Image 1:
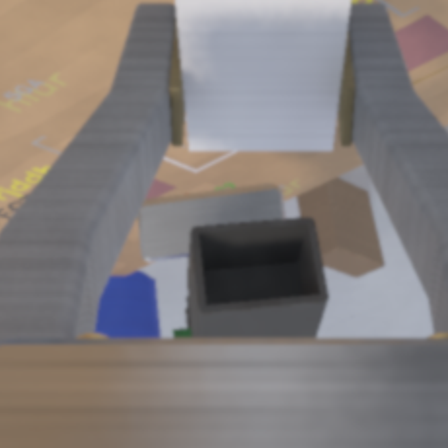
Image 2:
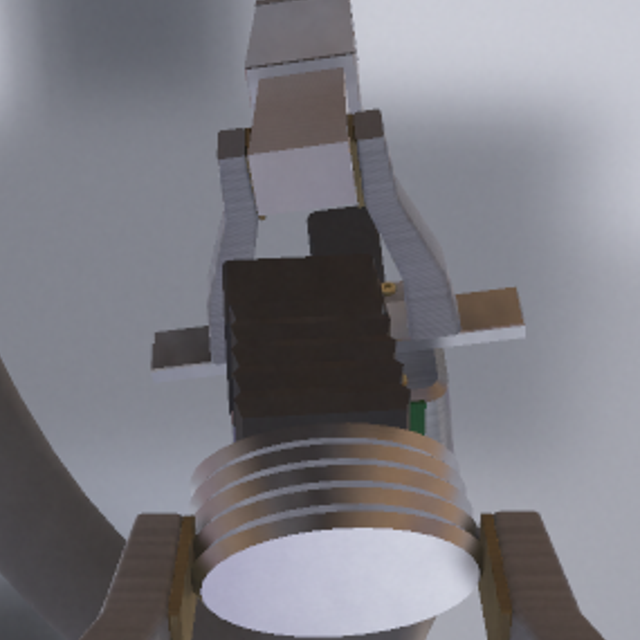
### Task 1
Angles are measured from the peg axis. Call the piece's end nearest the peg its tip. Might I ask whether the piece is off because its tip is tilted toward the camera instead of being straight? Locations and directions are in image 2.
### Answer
Yes
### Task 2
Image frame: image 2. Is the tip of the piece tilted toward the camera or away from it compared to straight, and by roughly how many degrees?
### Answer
Toward the camera, 2°
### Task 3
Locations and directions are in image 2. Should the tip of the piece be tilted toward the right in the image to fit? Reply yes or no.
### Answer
yes
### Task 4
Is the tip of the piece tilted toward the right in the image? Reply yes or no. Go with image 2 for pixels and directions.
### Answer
no
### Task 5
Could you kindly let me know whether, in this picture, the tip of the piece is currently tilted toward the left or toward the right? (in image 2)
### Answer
The tip is tilted toward the left.
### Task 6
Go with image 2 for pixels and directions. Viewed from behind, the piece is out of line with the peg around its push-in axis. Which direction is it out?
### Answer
Clockwise
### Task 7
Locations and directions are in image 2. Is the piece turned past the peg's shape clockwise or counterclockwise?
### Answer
clockwise
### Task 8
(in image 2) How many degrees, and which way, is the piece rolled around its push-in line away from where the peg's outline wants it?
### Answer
7° clockwise.
